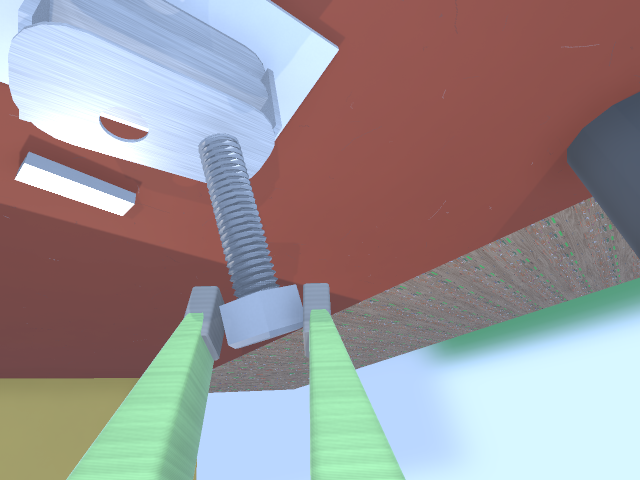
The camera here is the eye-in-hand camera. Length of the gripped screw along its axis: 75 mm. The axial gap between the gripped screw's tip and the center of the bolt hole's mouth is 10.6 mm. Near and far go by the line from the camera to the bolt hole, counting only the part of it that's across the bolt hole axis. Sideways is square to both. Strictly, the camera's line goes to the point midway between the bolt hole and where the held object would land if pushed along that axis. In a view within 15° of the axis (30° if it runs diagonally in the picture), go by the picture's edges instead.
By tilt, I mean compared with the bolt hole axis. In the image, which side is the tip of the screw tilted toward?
Left

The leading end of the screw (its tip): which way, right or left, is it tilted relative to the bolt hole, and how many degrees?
Left, 14°

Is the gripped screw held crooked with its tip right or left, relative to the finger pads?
Left

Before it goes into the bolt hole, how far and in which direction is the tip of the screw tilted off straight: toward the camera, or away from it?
11° toward the camera
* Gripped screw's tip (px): (218, 145)
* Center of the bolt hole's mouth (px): (124, 125)
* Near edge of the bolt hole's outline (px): (123, 107)
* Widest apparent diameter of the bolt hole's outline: 52 px
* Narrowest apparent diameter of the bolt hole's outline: 32 px
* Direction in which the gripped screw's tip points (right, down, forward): [-0.30, -0.92, 0.25]
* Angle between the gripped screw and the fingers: 33 degrees
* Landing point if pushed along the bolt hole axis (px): (218, 126)
